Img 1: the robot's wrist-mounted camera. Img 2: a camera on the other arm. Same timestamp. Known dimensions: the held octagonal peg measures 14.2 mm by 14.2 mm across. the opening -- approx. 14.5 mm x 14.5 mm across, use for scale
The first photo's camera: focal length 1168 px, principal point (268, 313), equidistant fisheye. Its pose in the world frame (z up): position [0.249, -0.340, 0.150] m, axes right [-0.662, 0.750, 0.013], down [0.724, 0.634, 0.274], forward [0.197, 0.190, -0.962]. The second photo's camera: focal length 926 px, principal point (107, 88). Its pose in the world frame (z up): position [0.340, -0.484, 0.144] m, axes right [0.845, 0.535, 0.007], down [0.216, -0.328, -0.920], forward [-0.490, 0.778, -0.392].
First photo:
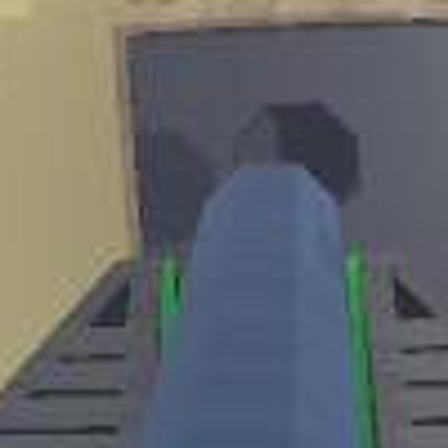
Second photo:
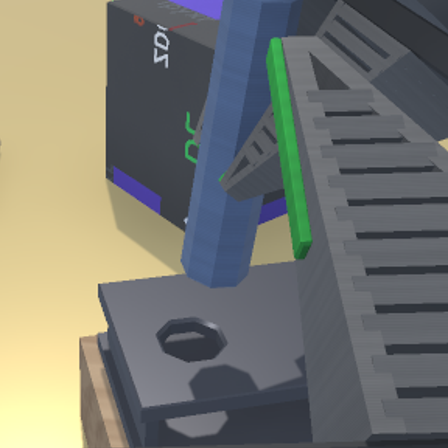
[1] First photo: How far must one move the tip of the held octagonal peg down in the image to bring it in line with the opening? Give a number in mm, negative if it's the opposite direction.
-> -3.3
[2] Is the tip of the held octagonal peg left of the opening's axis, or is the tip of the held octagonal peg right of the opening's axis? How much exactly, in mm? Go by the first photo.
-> left, 3.5 mm
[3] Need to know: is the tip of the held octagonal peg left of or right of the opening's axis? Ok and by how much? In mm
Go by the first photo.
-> left, 3.5 mm
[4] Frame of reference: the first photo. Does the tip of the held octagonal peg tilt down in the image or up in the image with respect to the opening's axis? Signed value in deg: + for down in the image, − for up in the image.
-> -5
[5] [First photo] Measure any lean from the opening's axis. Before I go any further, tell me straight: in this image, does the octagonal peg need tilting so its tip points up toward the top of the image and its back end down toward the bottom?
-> No
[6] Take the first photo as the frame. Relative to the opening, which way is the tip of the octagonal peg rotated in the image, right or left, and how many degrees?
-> Right, 2 degrees
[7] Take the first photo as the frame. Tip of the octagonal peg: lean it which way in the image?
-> Left
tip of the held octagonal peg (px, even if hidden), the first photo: (271, 224)
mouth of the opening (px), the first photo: (296, 165)
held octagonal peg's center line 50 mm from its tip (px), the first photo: (254, 432)
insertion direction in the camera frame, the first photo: [-0.01, -0.27, 0.96]
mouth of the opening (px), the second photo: (191, 338)
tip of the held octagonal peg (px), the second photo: (213, 270)
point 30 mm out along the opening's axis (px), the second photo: (197, 230)
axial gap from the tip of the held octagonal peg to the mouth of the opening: 21.4 mm
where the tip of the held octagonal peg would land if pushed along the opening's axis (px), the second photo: (208, 346)
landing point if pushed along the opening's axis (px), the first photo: (268, 191)
